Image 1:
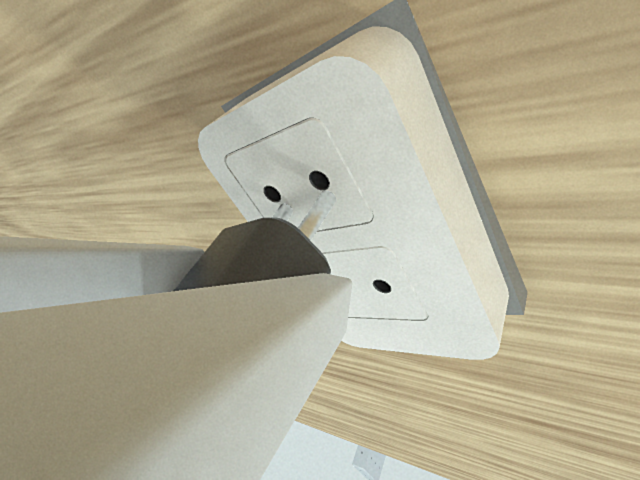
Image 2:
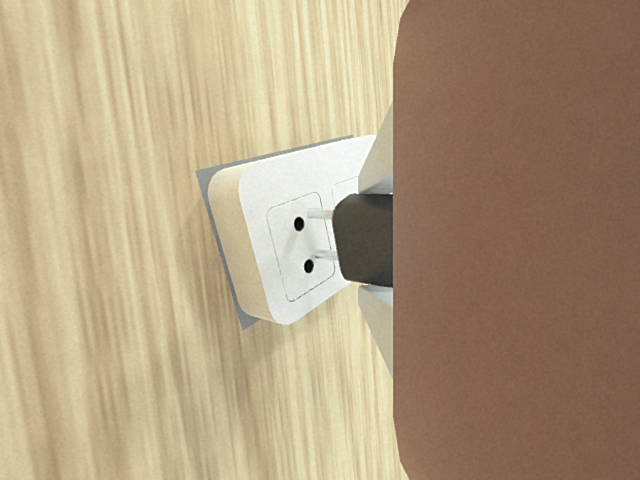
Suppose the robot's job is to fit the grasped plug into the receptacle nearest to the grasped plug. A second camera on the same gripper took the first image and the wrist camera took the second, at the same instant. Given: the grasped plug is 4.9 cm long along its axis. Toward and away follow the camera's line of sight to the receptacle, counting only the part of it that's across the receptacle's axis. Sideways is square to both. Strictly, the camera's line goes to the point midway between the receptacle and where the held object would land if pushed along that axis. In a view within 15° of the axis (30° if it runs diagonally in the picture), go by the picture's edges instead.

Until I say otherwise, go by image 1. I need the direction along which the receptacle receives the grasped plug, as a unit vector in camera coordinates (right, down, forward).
[0.45, -0.65, 0.61]
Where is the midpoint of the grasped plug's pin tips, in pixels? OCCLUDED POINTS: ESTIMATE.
(307, 202)
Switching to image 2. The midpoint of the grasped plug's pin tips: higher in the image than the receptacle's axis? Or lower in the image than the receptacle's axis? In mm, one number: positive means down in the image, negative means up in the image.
-5.0
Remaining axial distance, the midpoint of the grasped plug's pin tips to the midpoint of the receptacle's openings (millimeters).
2.5 mm
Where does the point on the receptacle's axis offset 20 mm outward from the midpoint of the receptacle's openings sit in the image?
(340, 247)
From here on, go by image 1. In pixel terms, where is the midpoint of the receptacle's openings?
(294, 187)
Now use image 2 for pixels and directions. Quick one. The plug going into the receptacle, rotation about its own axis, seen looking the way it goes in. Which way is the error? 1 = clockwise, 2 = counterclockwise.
2
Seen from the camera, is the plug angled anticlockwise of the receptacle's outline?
Yes
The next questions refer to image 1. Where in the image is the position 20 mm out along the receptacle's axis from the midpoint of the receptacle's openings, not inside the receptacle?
(254, 232)
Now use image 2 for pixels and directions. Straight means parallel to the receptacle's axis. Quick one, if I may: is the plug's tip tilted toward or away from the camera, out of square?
Toward
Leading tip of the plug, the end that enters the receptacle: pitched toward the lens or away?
Toward the lens
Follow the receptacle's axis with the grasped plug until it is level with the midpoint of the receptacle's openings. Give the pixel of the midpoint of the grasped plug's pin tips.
(308, 233)
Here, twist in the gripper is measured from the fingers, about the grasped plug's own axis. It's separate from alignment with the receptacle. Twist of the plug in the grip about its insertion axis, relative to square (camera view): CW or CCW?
CCW
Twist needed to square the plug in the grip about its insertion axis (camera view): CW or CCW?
CW
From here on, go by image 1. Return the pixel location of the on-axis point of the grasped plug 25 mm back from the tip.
(258, 273)
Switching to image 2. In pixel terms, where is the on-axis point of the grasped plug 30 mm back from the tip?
(378, 240)
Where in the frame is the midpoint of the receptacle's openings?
(304, 245)
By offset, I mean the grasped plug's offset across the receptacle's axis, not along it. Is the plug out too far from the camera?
Yes
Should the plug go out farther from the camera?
No
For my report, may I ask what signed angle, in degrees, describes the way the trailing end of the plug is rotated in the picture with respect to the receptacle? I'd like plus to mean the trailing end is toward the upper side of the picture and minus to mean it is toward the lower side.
-3°
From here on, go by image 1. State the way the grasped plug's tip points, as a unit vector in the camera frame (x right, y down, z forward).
[0.46, -0.75, 0.48]
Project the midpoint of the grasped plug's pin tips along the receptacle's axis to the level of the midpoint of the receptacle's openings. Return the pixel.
(311, 197)
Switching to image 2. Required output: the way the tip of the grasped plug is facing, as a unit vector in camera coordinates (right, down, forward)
[-0.83, -0.09, 0.55]
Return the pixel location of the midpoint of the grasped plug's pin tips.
(312, 233)
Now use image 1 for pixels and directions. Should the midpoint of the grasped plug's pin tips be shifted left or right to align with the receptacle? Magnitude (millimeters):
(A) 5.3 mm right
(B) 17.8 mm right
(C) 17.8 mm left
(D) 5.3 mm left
D
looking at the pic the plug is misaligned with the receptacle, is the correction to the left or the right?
to the left
